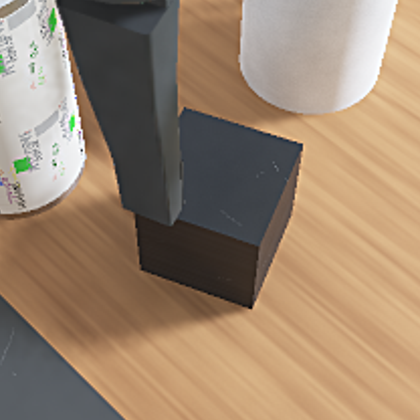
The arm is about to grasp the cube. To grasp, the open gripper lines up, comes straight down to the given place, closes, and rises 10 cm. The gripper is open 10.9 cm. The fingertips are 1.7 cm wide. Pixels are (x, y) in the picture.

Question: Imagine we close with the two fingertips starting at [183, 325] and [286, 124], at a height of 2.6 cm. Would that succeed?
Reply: Yes
